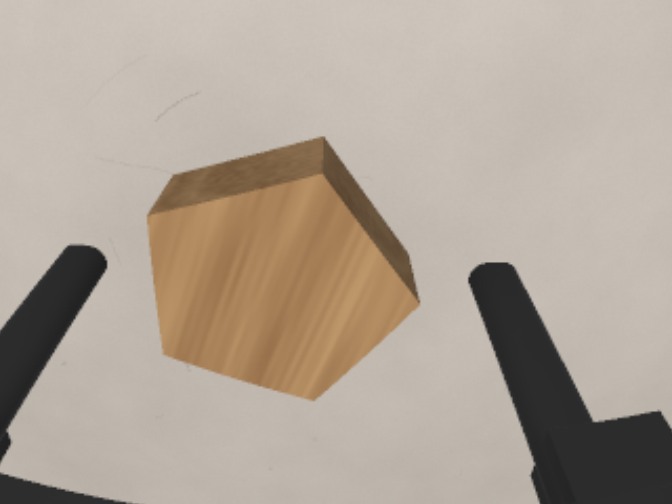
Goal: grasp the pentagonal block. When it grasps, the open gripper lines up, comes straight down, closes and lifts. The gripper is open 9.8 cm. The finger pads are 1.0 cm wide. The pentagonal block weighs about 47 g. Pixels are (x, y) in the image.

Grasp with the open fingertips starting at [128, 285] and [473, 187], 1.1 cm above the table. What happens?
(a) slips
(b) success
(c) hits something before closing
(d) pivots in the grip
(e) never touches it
b
